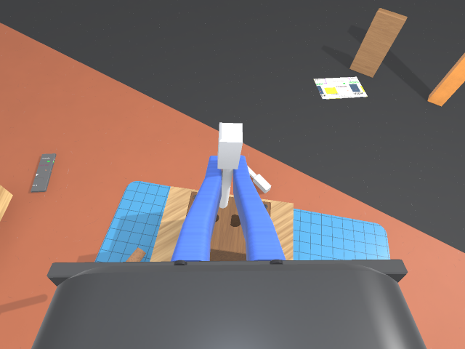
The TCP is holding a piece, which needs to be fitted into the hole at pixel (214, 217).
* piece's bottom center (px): [222, 203]
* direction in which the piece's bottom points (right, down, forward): [-0.07, 0.45, 0.89]
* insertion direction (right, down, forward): [-0.06, 0.53, 0.84]
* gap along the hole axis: 42 mm
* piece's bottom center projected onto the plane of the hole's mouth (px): [220, 226]
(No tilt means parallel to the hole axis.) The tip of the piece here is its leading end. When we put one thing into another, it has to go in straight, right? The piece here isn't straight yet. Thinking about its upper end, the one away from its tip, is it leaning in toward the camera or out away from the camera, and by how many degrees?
In toward the camera, 5 degrees.
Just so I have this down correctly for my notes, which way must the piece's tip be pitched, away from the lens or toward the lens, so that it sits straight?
Toward
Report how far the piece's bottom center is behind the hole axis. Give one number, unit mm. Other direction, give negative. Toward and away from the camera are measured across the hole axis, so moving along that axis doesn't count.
-8
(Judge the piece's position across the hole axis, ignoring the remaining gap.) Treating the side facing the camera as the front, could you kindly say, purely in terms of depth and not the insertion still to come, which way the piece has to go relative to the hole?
Toward the back
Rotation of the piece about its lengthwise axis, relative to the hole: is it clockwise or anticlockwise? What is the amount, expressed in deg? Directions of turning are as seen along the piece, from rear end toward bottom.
Unclear from this view: somewhere between 16° clockwise and 13° anticlockwise. I'd look again from closer, or from another side.
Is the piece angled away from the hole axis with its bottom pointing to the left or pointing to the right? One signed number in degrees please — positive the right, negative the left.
-1
